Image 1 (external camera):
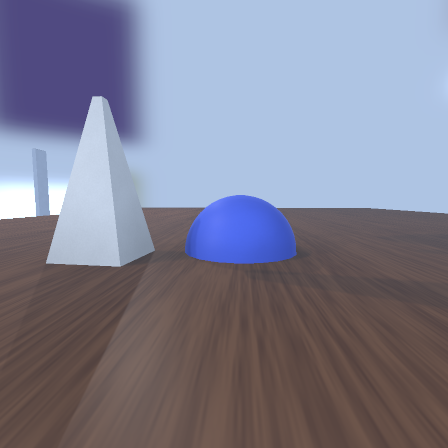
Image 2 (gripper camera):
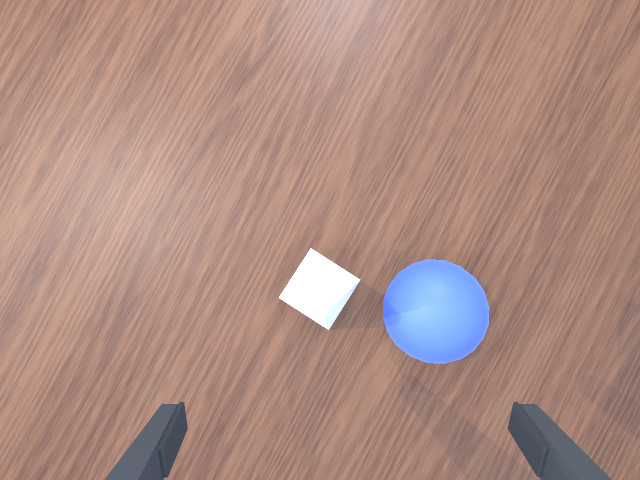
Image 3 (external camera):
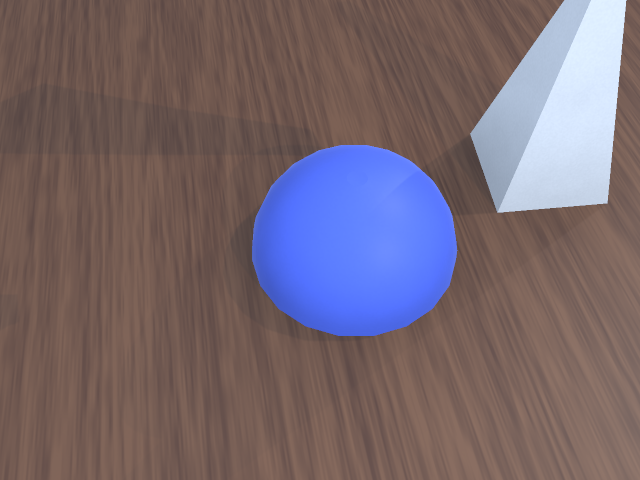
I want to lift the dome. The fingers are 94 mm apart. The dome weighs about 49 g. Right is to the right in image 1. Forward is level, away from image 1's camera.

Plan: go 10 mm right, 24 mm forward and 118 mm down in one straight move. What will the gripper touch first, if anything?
The dome
